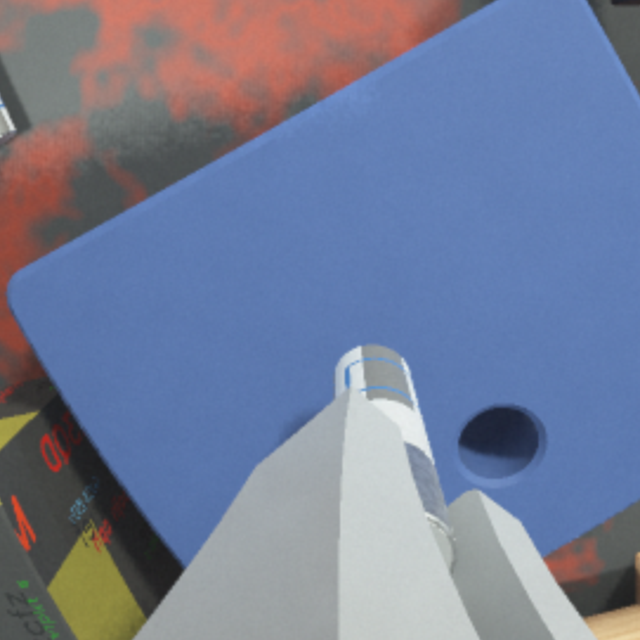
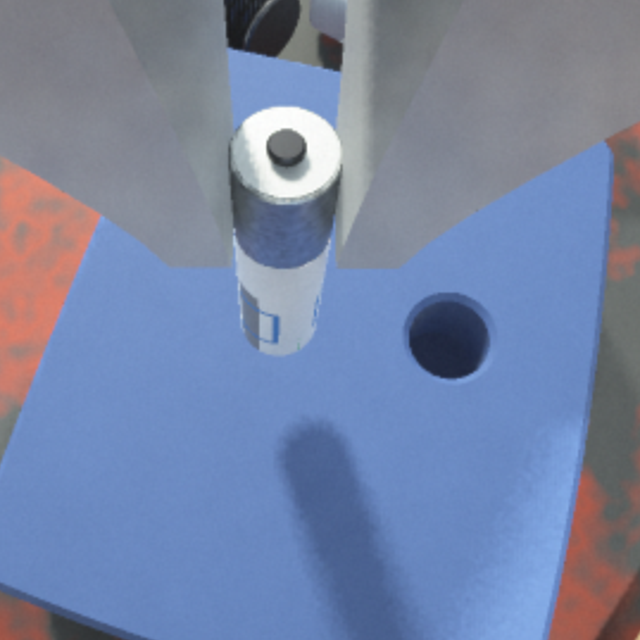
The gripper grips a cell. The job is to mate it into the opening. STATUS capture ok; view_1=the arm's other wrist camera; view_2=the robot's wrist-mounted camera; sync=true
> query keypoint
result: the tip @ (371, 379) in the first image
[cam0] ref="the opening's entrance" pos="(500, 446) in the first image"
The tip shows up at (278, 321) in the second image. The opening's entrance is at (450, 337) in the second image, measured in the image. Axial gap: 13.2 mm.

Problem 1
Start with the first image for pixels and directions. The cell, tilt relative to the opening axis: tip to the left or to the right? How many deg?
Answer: Left, 1°
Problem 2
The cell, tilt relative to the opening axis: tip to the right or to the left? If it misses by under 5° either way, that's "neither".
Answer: neither
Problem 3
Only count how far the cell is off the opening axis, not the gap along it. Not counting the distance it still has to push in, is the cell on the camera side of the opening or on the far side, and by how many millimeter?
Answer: On the camera side, 22.5 mm.
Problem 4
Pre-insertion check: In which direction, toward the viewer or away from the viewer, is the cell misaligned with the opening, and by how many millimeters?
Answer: Toward the viewer, 22.5 mm
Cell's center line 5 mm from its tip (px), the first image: (373, 392)
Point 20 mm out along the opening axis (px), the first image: (526, 504)
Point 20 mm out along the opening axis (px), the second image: (478, 288)
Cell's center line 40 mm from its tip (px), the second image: (285, 174)
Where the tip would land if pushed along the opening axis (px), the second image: (279, 350)
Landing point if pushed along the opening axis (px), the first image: (369, 349)
